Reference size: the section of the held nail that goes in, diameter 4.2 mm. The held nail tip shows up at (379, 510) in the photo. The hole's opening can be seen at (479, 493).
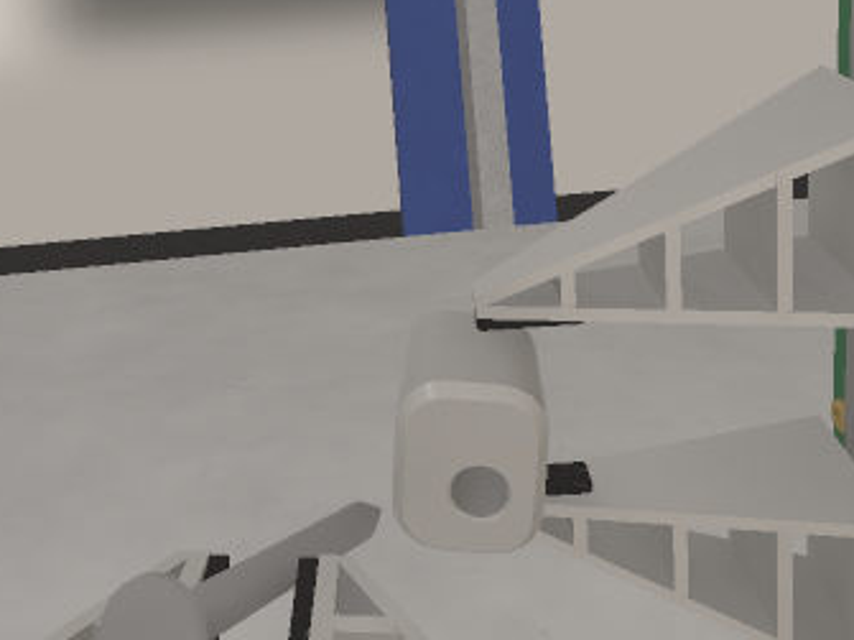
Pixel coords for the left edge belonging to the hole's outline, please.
(450, 491)
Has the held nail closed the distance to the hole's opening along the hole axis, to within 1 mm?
yes
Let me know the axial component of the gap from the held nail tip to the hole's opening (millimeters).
0.3
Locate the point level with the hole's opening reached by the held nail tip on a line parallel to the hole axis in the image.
(379, 508)
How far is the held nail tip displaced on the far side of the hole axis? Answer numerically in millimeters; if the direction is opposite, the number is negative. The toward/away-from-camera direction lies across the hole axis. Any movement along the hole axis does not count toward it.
3.2
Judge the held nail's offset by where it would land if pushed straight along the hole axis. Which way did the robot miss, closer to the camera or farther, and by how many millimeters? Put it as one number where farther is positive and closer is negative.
+3.2 mm
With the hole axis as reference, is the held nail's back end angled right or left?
left
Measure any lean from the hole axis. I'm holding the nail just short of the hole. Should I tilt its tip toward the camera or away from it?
Toward the camera.
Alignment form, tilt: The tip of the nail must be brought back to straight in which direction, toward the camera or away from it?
The tip must be brought back 27.1° toward the camera.
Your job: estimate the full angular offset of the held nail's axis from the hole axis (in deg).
31.8
